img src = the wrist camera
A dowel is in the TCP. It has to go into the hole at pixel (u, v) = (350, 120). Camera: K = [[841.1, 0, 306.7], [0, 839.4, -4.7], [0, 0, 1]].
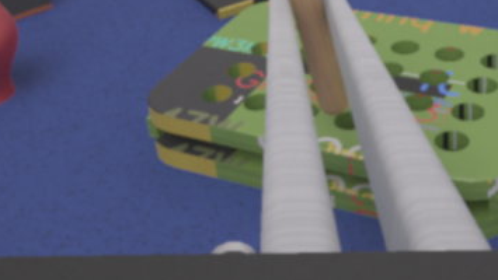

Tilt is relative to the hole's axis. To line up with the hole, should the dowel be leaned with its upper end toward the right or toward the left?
Its upper end should be leaned toward the right.
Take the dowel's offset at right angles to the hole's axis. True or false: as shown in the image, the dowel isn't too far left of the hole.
False
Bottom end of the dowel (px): (336,111)
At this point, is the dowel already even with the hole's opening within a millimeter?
No
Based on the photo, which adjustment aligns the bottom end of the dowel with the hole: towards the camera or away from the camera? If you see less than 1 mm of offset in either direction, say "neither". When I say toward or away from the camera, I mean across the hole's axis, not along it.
Away
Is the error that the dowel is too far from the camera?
No
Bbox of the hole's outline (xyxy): [333, 111, 366, 130]
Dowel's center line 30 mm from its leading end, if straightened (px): (326,1)
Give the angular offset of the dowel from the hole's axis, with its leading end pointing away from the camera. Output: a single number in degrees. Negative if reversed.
6
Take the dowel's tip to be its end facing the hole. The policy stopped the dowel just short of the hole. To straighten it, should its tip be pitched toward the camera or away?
Its tip should be pitched toward the camera.
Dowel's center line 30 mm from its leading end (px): (308,9)
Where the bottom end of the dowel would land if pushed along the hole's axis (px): (337,128)
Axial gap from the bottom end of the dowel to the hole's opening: 5.0 mm
